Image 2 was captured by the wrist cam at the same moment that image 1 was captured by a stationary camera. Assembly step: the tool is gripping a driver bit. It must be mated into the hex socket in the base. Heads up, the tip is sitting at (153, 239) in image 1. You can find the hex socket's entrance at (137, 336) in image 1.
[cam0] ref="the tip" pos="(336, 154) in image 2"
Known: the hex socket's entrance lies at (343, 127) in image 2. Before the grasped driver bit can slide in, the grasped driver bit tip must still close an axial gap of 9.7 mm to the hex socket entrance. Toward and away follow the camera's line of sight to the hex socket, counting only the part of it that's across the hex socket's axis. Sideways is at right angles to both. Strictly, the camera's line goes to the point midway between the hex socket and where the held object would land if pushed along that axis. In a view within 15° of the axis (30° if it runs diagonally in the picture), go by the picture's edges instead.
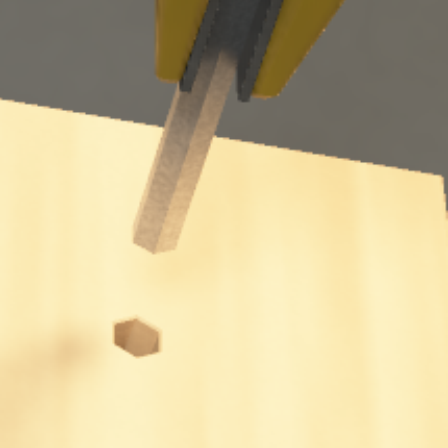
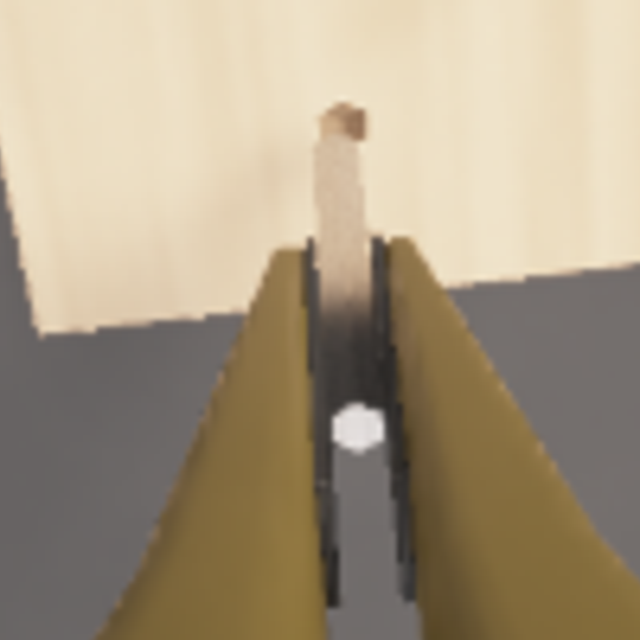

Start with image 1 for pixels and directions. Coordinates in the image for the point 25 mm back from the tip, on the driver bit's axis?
(222, 29)
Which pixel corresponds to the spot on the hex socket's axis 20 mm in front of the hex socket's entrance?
(197, 188)
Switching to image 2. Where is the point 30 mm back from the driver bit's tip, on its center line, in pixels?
(351, 354)
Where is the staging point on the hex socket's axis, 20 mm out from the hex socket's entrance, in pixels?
(362, 253)
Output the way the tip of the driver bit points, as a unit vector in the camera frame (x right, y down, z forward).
[-0.06, -0.52, 0.85]
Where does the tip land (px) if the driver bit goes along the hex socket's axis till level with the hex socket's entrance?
(328, 97)
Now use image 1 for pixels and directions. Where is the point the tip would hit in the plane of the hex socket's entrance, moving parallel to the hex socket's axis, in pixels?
(125, 309)
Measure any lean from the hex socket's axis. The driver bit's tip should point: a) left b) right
a
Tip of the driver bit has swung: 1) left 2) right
2
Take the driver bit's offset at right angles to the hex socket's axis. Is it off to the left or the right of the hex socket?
left
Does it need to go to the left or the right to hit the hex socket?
right
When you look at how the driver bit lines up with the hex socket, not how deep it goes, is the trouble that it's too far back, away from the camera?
Yes
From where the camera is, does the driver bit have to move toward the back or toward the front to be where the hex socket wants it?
front
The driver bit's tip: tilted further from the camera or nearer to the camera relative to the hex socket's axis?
Nearer
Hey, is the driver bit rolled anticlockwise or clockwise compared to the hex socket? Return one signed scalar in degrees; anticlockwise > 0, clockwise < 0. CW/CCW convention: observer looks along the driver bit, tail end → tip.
-2
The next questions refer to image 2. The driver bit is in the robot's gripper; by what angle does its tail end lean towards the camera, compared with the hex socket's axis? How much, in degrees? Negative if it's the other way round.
+3
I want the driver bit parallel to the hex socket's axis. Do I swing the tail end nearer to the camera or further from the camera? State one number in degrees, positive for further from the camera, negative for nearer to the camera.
+3
